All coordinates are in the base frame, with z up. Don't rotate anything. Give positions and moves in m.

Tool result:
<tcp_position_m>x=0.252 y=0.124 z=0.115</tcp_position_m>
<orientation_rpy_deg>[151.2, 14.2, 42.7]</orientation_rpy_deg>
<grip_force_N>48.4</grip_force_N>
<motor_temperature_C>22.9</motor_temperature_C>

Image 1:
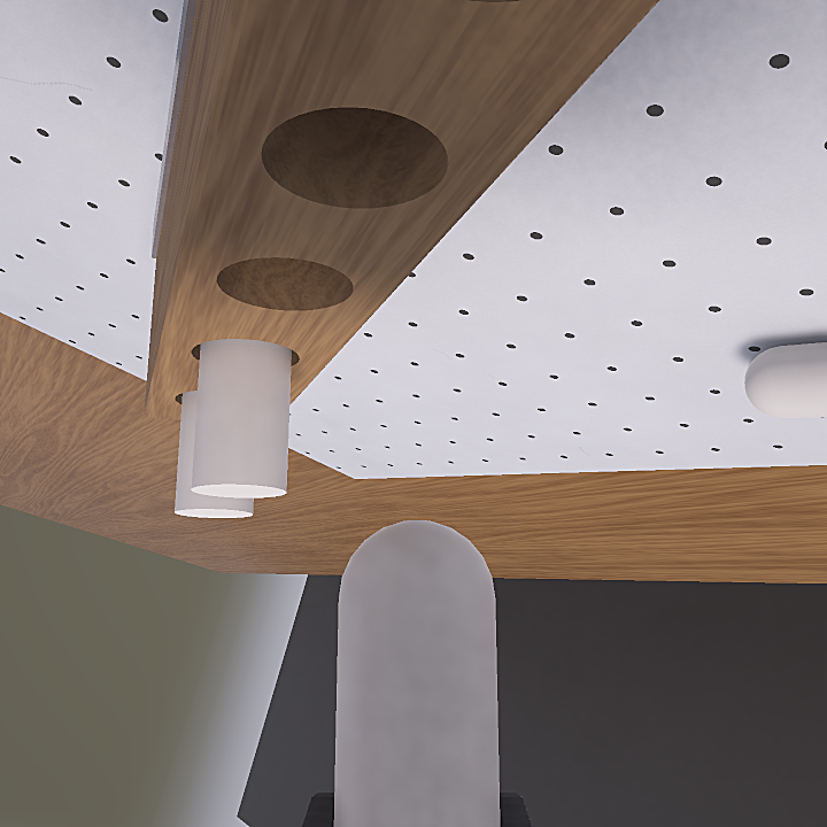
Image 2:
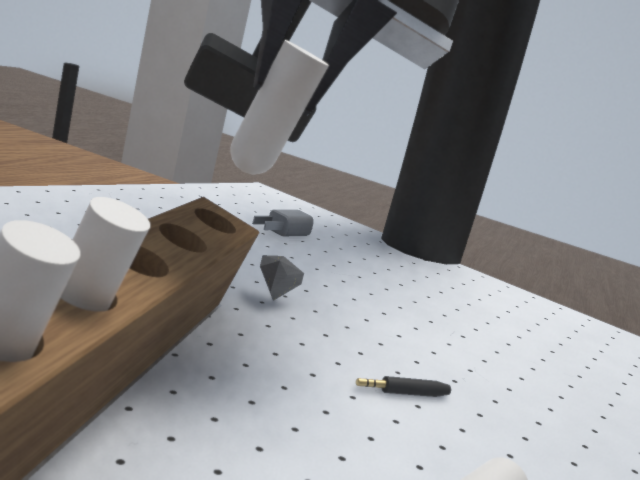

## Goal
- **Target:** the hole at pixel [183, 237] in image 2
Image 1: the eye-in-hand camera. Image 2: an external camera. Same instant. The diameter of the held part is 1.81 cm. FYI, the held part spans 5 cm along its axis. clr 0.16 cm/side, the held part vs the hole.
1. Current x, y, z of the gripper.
x=0.252 y=0.124 z=0.115
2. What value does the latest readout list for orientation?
[151.2, 14.2, 42.7]
